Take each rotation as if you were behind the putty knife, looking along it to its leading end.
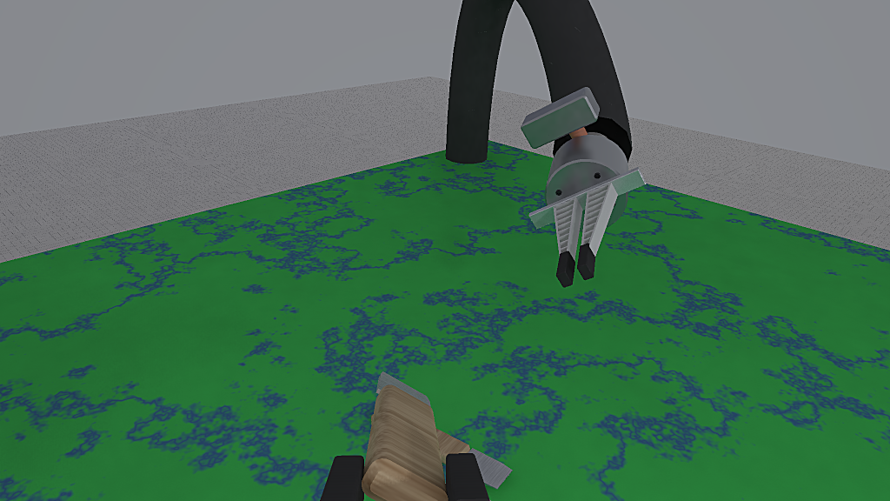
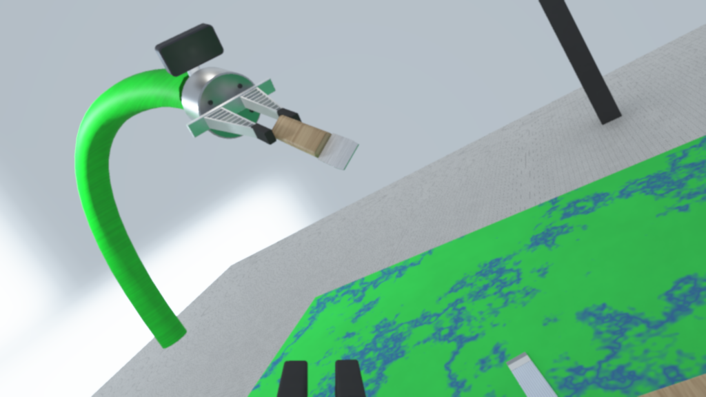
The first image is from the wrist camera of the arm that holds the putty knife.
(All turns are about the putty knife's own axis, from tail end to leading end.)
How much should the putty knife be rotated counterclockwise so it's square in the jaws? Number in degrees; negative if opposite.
30
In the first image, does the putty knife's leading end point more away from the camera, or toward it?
away
